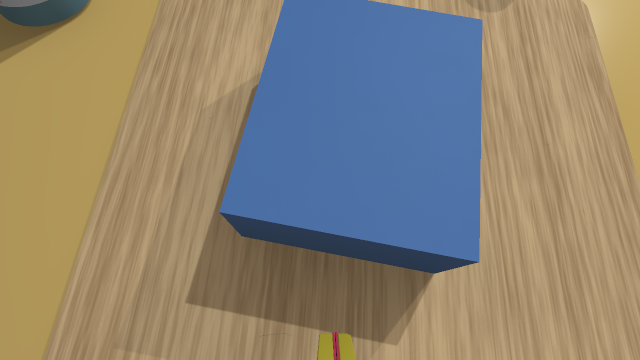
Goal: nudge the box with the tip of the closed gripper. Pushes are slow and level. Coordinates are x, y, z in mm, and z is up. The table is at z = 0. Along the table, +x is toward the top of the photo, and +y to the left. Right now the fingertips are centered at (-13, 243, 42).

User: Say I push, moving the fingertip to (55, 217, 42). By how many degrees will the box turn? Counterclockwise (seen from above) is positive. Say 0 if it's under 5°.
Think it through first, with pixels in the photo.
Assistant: The push goes from (334, 339) to (391, 164).
In the photo, it goes mostly up.
The center of mass is at (360, 129). Projected to the push's height, it's at (366, 109).
The push's line passes right of the center of mass.
Pushing up, right of the center of mass, turns it counterclockwise.
Answer: 10

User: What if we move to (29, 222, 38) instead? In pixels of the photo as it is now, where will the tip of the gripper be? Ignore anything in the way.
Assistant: (383, 224)

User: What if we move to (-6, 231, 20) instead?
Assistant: (357, 317)

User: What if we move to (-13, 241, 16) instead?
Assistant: (333, 333)

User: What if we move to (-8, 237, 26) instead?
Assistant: (345, 320)

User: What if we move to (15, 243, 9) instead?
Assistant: (328, 266)
